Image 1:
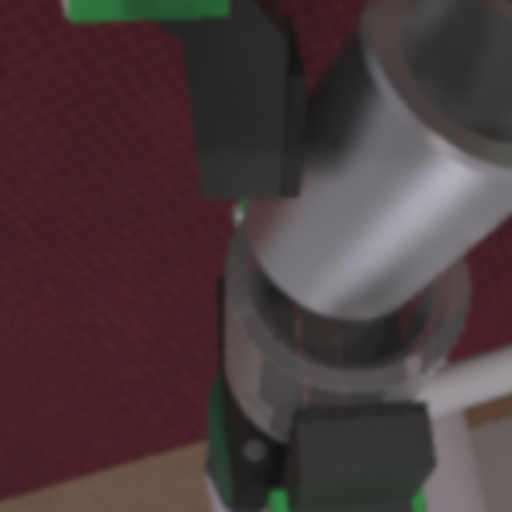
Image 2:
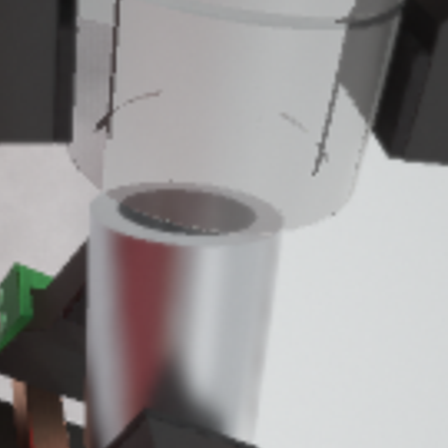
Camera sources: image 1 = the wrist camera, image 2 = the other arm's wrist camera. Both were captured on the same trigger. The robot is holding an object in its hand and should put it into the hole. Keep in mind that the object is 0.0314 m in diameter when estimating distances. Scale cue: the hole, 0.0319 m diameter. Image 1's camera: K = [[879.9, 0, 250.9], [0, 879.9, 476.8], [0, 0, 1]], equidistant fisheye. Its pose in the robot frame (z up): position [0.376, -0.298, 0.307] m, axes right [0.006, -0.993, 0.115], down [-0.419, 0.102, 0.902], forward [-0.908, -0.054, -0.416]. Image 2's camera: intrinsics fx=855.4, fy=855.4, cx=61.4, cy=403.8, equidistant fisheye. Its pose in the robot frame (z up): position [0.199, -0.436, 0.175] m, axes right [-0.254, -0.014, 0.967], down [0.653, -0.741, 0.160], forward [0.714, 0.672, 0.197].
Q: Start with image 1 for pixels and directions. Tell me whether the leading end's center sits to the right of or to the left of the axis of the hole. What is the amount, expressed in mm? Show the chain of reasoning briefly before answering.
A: Leading end at (339, 229), hole at (350, 274)
Gap along the axis ≈ 13.7 mm
Pushed straight in, it lands at (329, 266)
Its miss has a component of 21.9 px to the left
Scale that way ≈ 5.74 px/mm
Offset = 21.9 / 5.74 = 3.8 mm
Final answer: 3.8 mm left
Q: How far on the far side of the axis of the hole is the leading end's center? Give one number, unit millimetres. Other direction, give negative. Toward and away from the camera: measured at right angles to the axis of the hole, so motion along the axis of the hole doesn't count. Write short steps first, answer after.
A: Image 1: leading end at (339, 229), hole at (350, 274)
Image 2: leading end at (187, 210), hole at (213, 148)
Let g be the gap along the axis, d the offset away from image 1's camera, and s the offset to the right in image 1
s ≈ -3.8 mm
In image 1 it looks 6.3 mm out along the axis: 0.45 g + 0.89 d + 0.02 s = 6.3
In image 2 it looks 10.5 mm out along the axis: 0.87 g + 0.29 d + 0.4 s = 10.5
Solving: g = 13.7 mm, d = 0.2 mm
Final answer: +0.2
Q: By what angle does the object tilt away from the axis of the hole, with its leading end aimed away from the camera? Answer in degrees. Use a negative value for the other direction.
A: -5
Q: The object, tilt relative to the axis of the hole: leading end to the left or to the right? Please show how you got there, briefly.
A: Leading end at (339, 229)
30 mm back along its center line: (426, 130)
If it were straight, that would be at (367, 124)
The difference has a component of 58.6 px to the right
At about 7.64 px/mm, that's 58.6 / 7.64 = 7.7 mm
Its back end leans asin(7.7 / 30) = 15° that way, so its leading end points to the left
Final answer: left
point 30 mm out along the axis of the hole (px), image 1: (378, 187)
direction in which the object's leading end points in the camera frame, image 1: [-0.30, 0.21, 0.93]
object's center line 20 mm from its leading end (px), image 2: (178, 321)
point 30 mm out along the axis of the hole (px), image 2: (188, 301)
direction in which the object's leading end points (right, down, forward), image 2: [0.01, -0.85, -0.53]
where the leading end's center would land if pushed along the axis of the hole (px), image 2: (197, 137)
